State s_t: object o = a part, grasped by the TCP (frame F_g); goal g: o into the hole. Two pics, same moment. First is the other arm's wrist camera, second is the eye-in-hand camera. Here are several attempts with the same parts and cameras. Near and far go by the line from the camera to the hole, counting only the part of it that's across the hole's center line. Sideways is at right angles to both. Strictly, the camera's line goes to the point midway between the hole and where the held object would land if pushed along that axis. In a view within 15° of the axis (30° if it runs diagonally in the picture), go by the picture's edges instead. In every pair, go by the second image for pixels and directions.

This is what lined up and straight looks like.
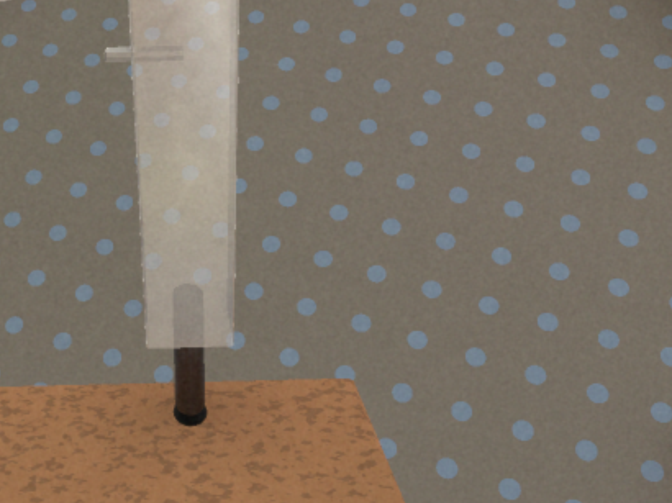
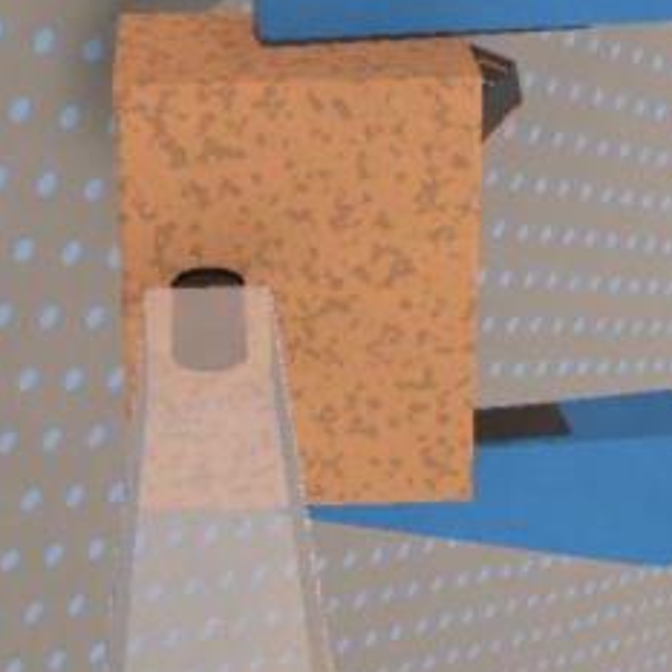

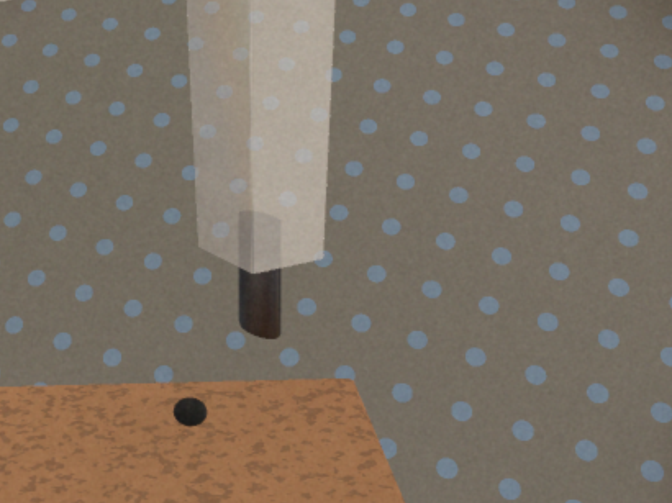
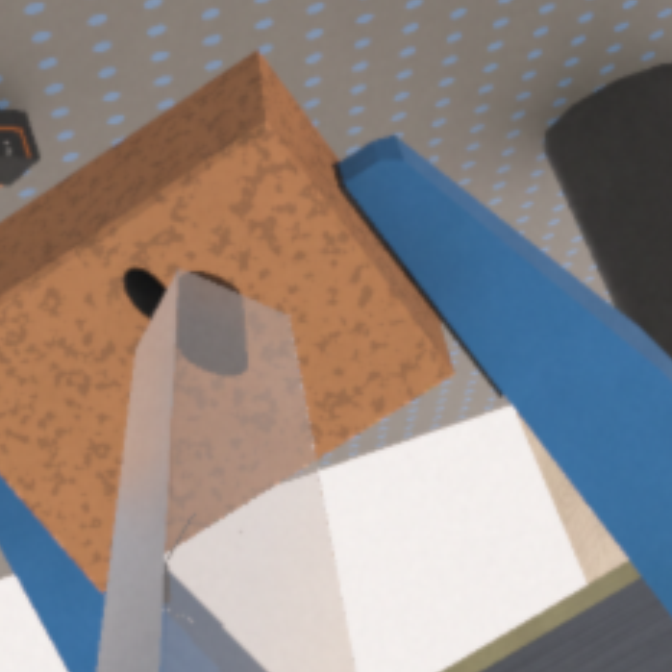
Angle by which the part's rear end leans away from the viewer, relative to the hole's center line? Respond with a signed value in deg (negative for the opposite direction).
0
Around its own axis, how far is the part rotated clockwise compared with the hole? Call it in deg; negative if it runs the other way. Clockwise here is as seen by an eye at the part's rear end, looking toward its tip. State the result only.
-29
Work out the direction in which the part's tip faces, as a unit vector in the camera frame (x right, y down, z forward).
[-0.02, -0.32, 0.95]

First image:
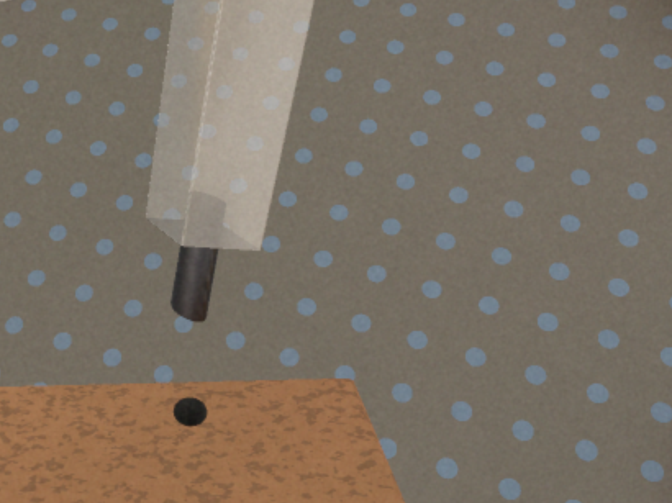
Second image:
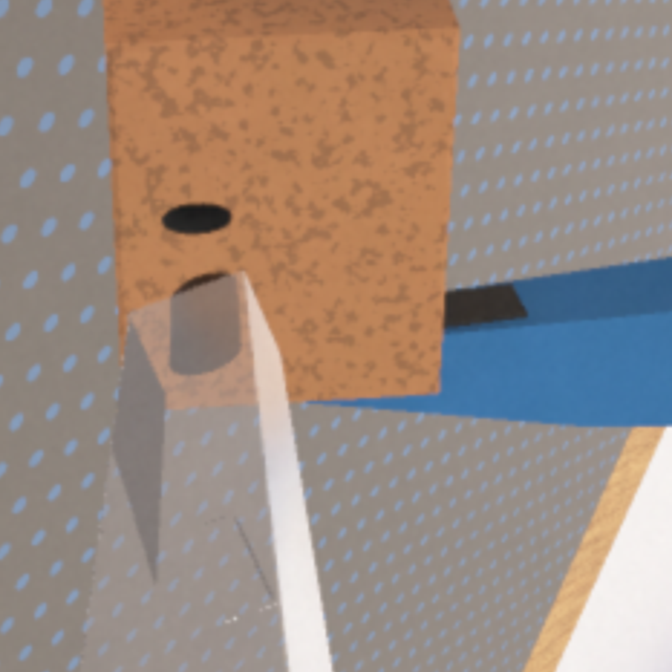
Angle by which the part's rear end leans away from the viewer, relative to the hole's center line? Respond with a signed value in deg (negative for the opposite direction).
-11
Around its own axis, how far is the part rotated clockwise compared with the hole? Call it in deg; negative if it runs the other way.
-21
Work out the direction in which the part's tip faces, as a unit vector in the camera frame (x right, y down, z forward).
[-0.02, -0.32, 0.95]

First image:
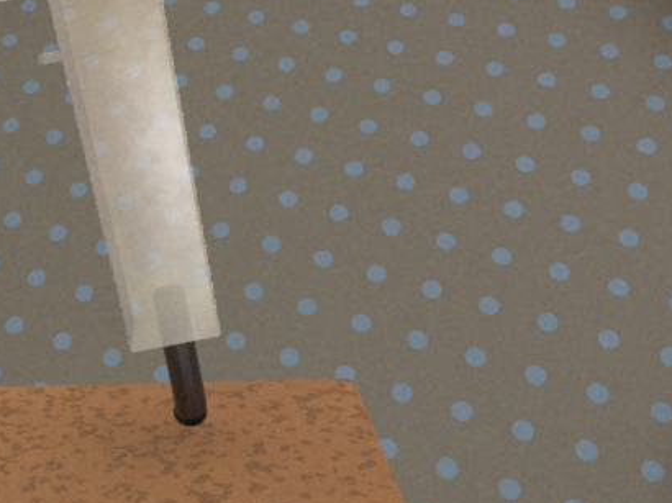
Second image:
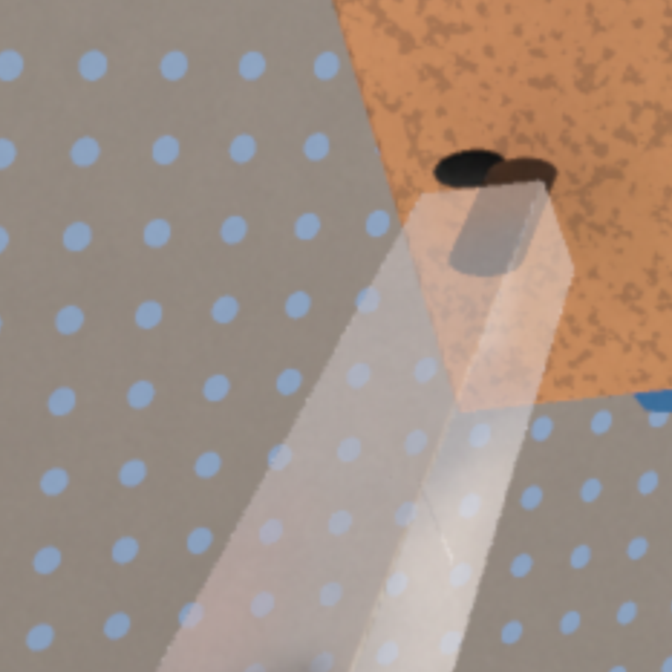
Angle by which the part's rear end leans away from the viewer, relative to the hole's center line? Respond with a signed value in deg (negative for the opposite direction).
11
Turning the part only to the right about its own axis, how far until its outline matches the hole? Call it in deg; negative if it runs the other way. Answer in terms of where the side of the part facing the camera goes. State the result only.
0
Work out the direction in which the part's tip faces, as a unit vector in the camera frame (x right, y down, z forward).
[0.36, -0.51, 0.78]
